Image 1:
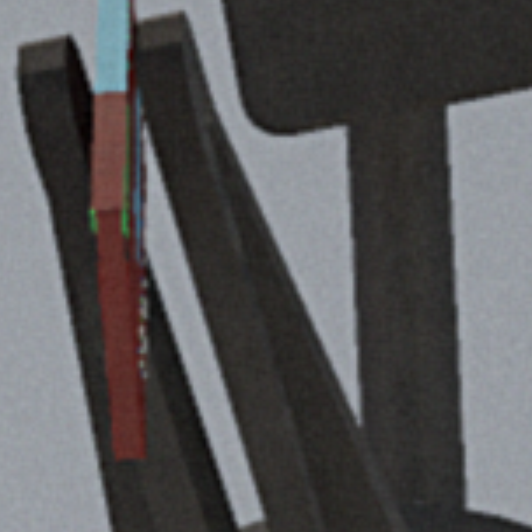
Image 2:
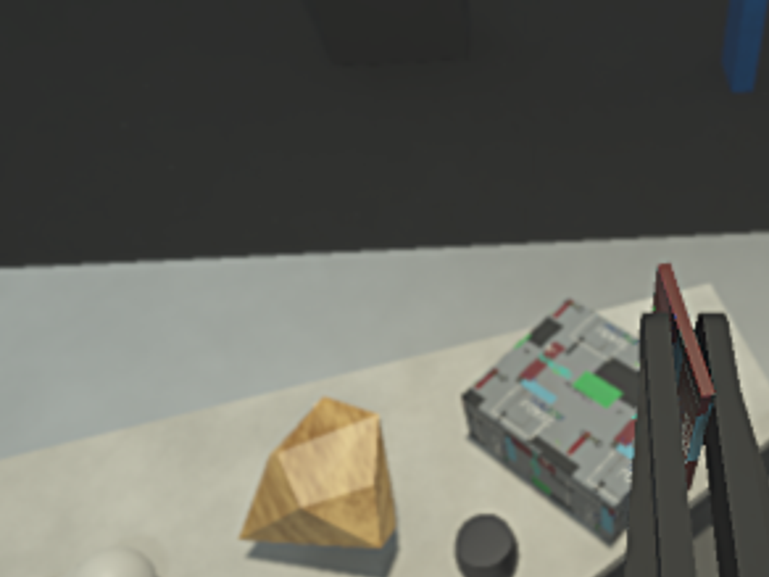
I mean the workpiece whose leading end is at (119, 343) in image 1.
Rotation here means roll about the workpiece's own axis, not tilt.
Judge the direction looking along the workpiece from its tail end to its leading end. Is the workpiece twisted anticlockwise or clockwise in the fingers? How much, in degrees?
Anticlockwise, 10°

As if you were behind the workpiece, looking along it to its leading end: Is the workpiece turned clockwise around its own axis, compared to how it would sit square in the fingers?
No

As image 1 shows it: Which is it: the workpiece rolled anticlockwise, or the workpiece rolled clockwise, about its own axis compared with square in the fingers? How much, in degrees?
Clockwise, 10°
